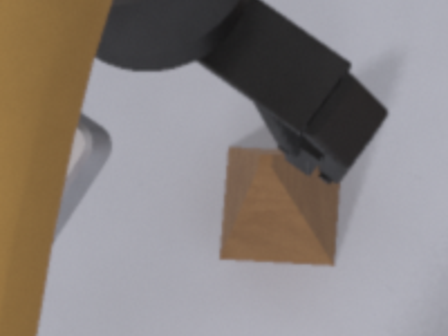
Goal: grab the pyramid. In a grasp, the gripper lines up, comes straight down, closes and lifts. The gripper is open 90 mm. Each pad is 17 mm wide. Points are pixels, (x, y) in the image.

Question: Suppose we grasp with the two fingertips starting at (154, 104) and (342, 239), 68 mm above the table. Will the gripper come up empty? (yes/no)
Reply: no
